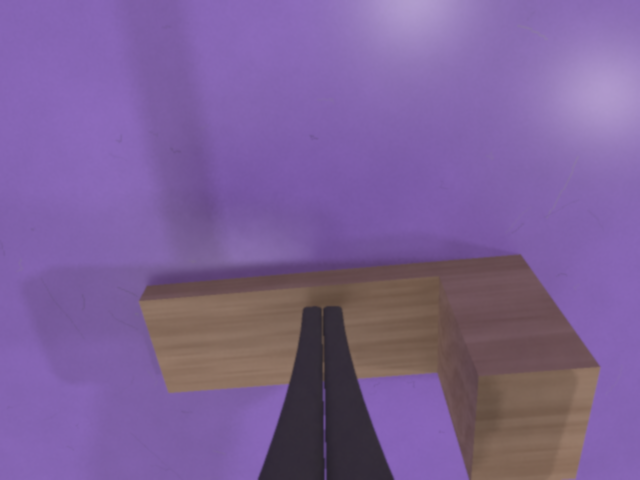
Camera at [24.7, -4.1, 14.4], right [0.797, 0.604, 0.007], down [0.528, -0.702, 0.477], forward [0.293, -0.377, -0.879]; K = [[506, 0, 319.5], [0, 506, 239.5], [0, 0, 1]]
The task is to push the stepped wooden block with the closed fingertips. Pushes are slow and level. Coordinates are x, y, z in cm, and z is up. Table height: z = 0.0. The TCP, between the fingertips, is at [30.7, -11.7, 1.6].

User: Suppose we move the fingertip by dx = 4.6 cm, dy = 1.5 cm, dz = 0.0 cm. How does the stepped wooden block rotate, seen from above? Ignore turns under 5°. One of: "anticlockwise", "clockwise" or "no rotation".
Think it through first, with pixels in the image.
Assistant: The push goes from [322, 316] to [461, 354].
In the image, it goes mostly right.
The center of mass is at [417, 348]. Projected to the push's height, it's at [416, 342].
The push's line passes through the center of mass.
Pushing right, through the center of mass, slides it with almost no turn.
Answer: no rotation
